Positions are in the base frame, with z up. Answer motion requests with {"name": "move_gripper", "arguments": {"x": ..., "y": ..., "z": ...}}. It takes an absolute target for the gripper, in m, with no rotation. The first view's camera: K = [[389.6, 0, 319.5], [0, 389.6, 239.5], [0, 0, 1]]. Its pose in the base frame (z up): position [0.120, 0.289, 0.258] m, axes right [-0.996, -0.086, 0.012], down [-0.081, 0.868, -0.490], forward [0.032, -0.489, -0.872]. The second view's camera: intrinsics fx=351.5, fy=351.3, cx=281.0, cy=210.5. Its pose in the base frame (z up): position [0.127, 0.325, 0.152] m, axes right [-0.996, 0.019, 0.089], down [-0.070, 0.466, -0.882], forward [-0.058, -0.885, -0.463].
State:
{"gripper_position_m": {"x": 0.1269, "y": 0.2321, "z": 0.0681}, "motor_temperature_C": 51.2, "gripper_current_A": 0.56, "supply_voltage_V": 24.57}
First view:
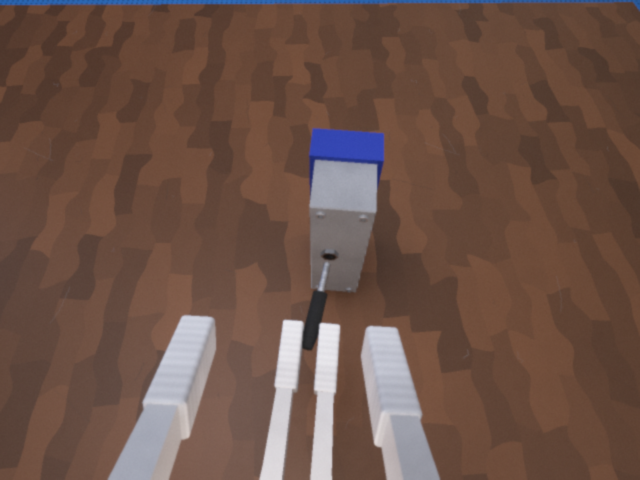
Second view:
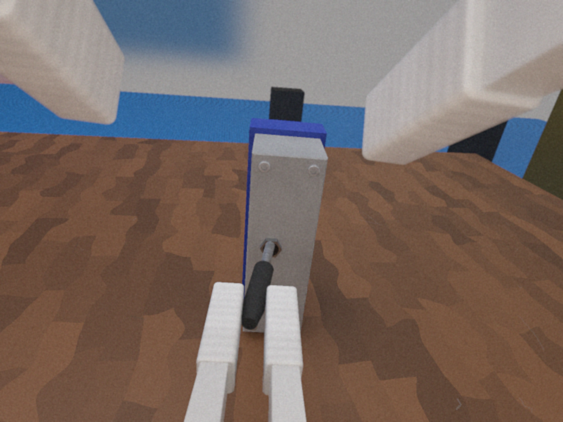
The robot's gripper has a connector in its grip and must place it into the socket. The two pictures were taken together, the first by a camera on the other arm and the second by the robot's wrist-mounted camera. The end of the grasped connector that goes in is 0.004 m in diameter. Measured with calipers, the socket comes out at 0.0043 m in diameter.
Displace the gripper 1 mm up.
{"name": "move_gripper", "arguments": {"x": 0.1269, "y": 0.2321, "z": 0.0691}}
